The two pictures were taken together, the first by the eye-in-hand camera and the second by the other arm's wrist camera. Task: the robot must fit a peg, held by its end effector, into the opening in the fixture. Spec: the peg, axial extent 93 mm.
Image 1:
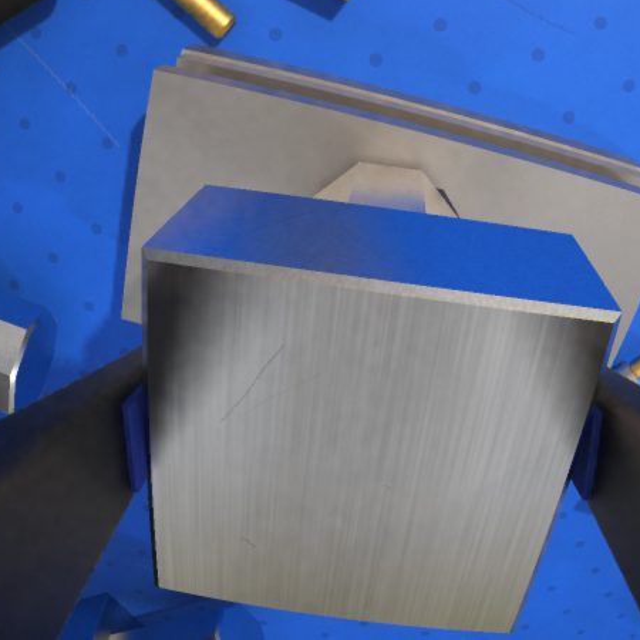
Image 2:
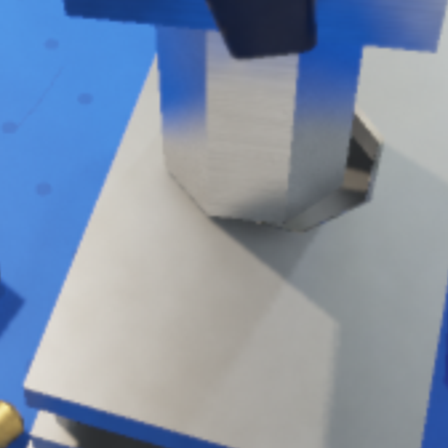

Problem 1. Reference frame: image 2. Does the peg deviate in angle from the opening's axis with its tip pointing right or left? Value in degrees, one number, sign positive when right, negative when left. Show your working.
Tip at (256, 148)
20 mm back along its center line: (259, 86)
If it were straight, that would be at (265, 84)
The difference has a component of 5.8 px left
At about 5.36 px/mm, that's 5.8 / 5.36 = 1.1 mm
Its tail end leans asin(1.1 / 20) = 3° that way, so its tip points right
Answer: 3
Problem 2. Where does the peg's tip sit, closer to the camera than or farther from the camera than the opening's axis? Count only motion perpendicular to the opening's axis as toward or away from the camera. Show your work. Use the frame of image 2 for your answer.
Image 2: tip at (256, 148), opening at (282, 145)
Image 1: tip at (381, 236), opening at (389, 254)
Let g be the gap along the axis, d the offset away from image 2's camera, and s the offset to the right in image 2
s ≈ -5.1 mm
In image 2 it looks -1.5 mm out along the axis: 0.61 g + 0.79 d + 0.01 s = -1.5
In image 1 it looks -1.9 mm across the axis (right is positive): 0.99 d - 0.16 s = -1.9
Solving: g = 1.2 mm, d = -2.7 mm
Answer: Closer
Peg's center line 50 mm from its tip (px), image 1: (371, 328)
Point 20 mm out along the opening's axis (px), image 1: (389, 291)
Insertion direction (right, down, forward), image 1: [0.02, -0.40, 0.92]
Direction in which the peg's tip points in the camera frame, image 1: [0.05, -0.35, 0.94]
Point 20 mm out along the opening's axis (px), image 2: (293, 82)
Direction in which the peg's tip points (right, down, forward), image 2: [0.04, 0.61, 0.79]
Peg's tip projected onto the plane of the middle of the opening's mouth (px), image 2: (256, 152)
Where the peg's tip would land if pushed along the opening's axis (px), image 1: (381, 234)
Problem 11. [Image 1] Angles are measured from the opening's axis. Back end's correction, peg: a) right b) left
a
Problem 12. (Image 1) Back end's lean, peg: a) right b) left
b
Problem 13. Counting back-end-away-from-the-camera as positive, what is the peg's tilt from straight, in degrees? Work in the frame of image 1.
-3 degrees
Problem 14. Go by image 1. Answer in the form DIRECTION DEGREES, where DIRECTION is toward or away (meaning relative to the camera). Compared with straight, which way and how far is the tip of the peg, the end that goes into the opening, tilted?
away 3
